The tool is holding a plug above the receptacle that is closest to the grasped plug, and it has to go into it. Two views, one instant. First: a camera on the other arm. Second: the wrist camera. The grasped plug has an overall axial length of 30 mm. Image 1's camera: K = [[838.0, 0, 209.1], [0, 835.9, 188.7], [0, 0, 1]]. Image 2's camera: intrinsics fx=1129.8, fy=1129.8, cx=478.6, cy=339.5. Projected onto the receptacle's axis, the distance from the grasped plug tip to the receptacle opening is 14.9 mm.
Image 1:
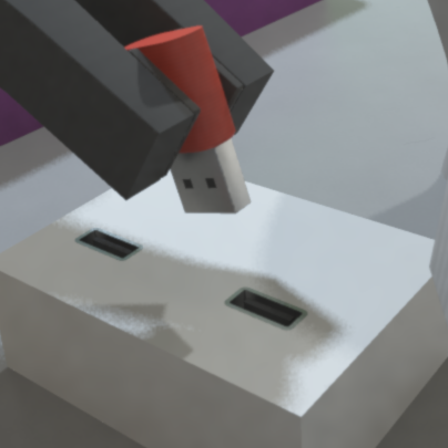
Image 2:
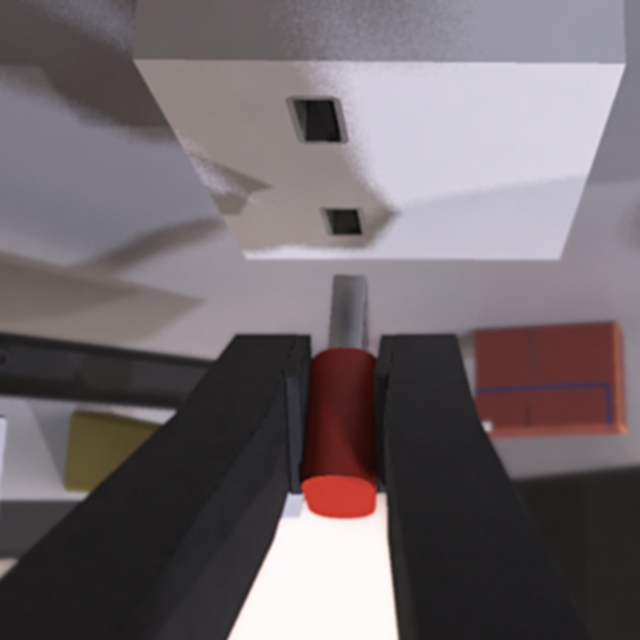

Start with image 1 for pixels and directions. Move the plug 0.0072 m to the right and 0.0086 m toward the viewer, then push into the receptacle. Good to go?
Not yet. Swing the plug's tail end 14° to the right and 10° toward the viewer, pivoting on its tip. Then make that move, and slide it straight in.
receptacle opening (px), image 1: [265, 308]
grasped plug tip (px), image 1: [217, 208]
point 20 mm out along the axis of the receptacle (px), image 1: [261, 205]
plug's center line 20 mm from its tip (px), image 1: [181, 98]
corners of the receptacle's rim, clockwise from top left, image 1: [228, 302], [244, 289], [303, 313], [287, 327]
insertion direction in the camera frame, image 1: [0.06, 0.88, 0.48]
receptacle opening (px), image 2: [344, 222]
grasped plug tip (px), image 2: [352, 297]
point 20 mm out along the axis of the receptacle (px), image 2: [341, 350]
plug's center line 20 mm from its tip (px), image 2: [344, 426]
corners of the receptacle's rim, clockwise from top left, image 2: [324, 208], [357, 208], [362, 234], [332, 234]
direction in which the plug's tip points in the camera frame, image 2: [0.00, -0.86, 0.51]
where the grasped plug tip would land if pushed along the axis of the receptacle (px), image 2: [354, 197]
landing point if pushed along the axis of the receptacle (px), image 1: [222, 280]

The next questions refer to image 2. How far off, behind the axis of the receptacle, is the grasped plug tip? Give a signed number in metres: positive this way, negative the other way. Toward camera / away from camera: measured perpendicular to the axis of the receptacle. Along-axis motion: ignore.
-0.0111
